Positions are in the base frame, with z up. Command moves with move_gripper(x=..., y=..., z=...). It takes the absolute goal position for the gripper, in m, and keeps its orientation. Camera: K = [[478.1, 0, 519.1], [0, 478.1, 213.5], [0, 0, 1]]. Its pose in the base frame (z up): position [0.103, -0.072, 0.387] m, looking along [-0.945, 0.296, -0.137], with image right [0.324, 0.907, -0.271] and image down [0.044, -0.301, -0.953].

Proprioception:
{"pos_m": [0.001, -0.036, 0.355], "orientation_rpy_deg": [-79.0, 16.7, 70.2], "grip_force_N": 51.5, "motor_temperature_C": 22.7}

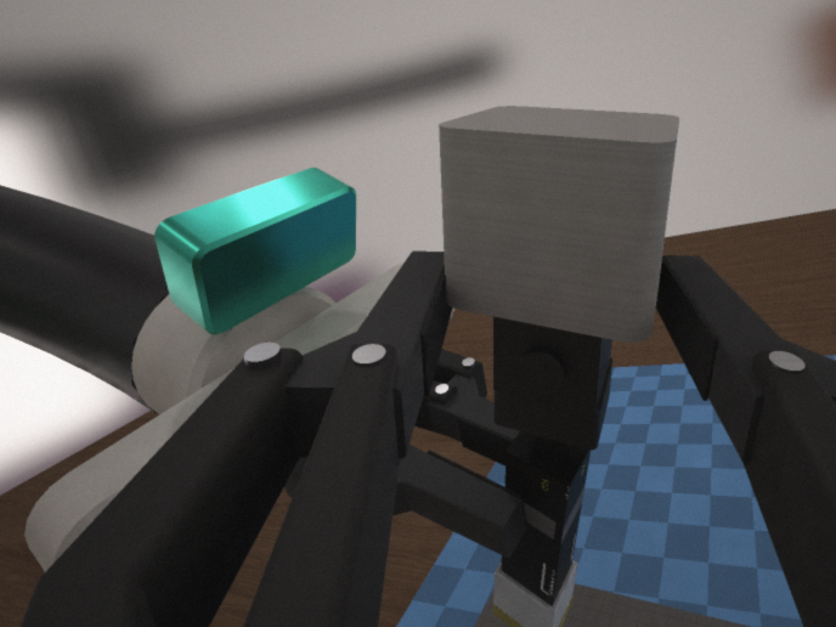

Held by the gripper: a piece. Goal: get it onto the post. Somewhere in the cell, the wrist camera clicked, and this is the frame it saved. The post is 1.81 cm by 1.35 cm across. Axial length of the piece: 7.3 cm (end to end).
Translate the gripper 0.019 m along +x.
move_gripper(x=0.020, y=-0.036, z=0.355)
